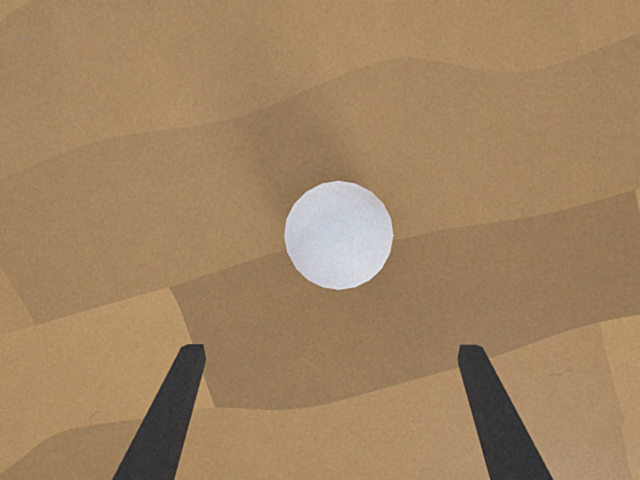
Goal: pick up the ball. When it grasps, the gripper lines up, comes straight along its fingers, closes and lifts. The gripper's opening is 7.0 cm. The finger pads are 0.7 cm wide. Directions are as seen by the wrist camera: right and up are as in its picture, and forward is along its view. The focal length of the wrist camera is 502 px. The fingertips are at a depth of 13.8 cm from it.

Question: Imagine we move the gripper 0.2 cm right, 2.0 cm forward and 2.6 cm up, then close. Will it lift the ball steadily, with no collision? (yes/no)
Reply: no
